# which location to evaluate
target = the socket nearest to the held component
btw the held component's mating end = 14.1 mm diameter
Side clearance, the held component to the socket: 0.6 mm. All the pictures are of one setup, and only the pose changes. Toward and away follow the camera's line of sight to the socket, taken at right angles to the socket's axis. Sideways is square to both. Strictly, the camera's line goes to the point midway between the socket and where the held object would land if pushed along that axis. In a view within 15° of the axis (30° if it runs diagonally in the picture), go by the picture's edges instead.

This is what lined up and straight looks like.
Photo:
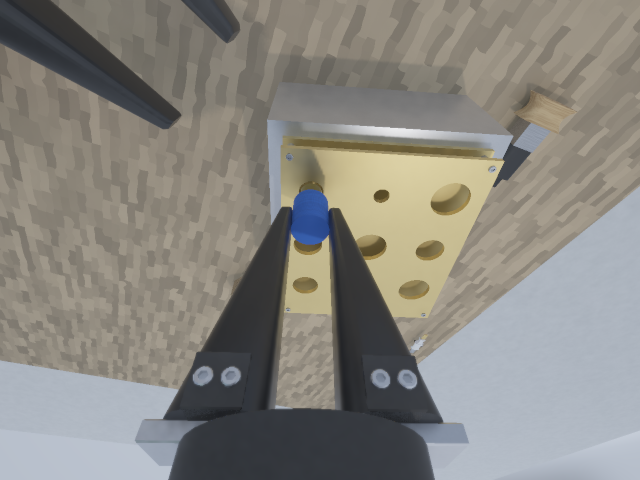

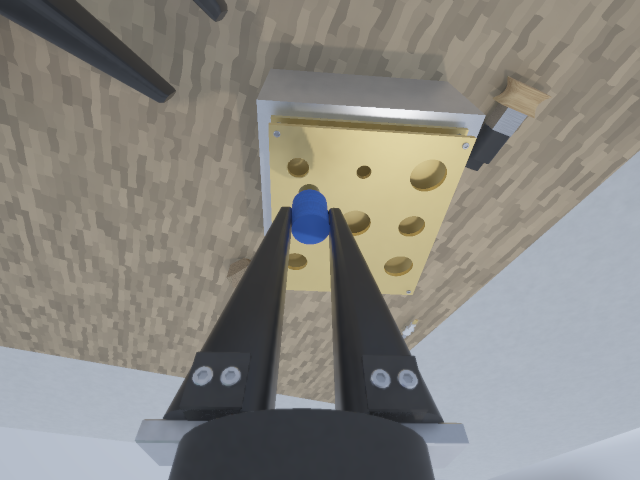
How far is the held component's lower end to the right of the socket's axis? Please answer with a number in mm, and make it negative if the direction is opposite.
8.5
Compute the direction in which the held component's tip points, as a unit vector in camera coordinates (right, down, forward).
[-0.04, -0.63, 0.77]

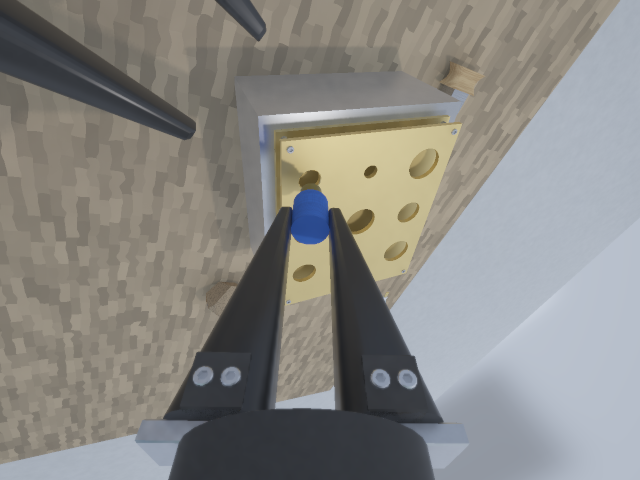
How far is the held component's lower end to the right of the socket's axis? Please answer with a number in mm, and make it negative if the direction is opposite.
-3.6
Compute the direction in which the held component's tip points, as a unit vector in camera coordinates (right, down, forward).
[0.00, -0.66, 0.76]

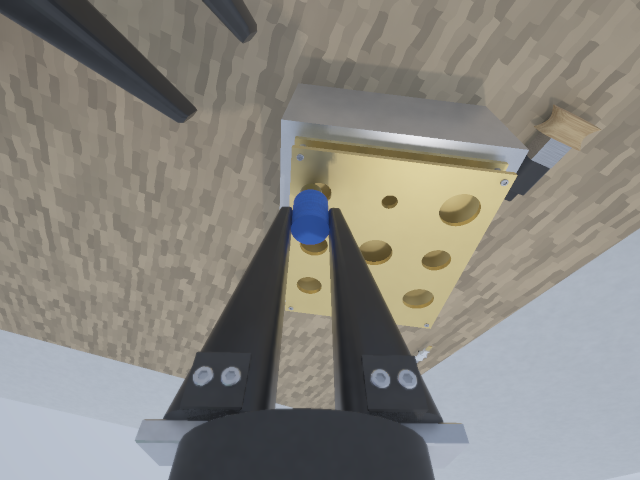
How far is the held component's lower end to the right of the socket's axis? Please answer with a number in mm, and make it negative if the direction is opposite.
-5.6
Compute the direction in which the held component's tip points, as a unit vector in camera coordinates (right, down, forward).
[0.00, -0.65, 0.76]

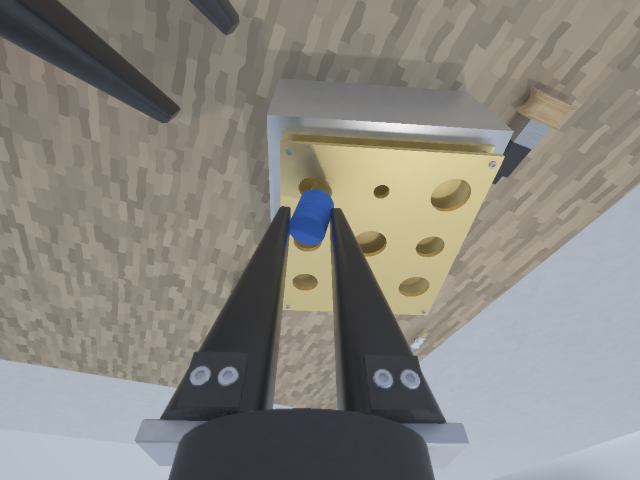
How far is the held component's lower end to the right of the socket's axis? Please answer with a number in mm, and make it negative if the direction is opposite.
7.1
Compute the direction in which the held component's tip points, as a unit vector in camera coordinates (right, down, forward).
[0.23, -0.68, 0.70]

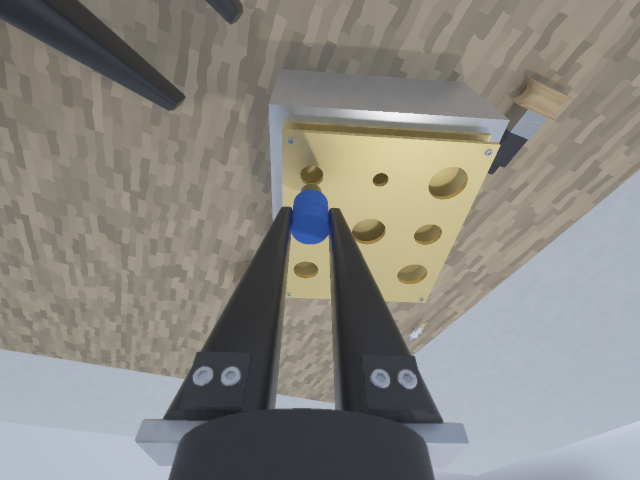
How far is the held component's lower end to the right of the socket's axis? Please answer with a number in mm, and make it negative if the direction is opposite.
-0.2
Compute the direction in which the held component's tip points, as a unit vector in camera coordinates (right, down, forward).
[0.00, -0.65, 0.76]

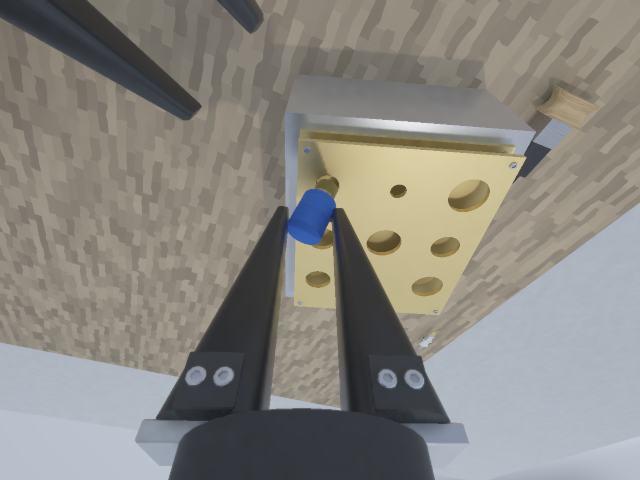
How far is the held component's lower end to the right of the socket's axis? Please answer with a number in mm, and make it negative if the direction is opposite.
0.2
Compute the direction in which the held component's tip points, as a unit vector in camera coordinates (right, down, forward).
[0.38, -0.75, 0.54]

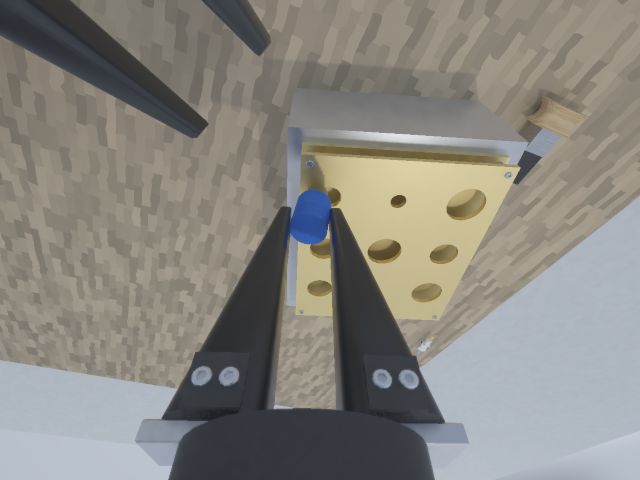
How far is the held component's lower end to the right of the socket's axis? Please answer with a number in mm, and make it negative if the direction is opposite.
-8.0
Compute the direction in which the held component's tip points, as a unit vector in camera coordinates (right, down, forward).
[0.12, -0.63, 0.76]
